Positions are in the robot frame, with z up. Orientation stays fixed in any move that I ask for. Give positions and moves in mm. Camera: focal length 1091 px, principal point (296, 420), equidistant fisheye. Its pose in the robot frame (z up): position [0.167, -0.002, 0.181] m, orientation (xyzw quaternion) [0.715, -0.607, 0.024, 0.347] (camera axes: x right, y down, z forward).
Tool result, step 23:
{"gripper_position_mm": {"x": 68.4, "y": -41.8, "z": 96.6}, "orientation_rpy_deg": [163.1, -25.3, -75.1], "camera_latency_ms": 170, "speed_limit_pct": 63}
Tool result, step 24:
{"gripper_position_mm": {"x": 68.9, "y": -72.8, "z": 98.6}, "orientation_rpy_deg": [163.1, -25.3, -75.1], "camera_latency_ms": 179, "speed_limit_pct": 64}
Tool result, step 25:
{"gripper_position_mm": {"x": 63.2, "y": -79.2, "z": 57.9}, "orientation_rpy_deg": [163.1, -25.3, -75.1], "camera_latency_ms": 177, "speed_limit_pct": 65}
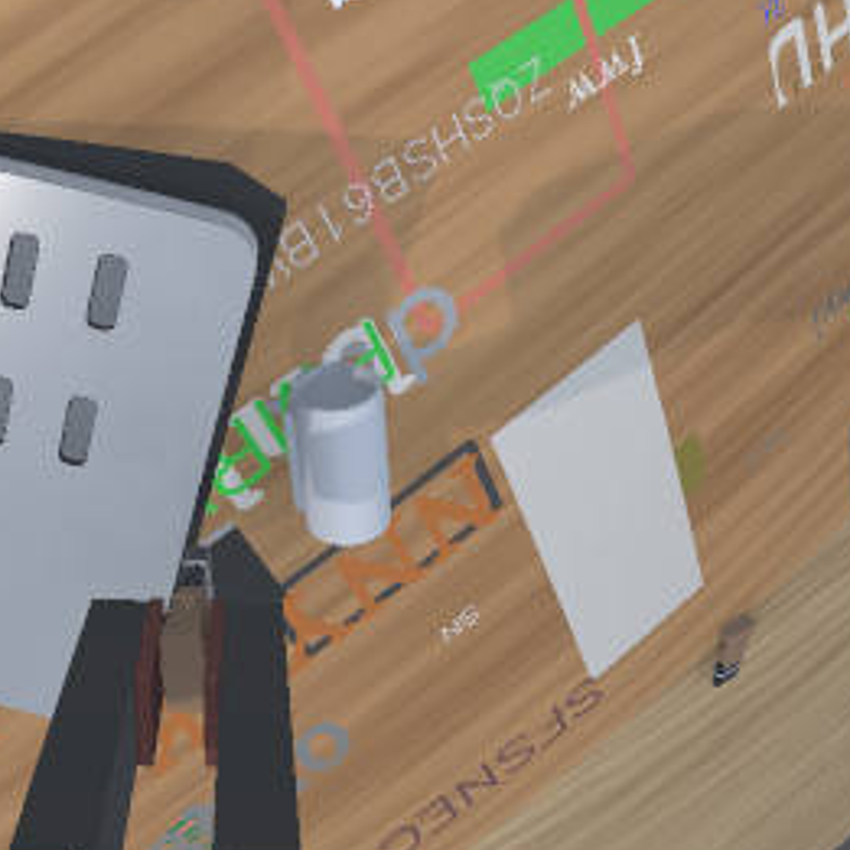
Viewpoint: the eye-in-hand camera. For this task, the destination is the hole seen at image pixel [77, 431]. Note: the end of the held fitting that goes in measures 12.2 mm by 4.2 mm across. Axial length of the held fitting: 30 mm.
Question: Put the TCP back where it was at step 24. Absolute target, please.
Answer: {"x": 68.9, "y": -72.8, "z": 98.6}
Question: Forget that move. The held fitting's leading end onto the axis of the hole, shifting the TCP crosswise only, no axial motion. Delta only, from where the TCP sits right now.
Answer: {"x": 21.4, "y": 23.1, "z": -12.6}
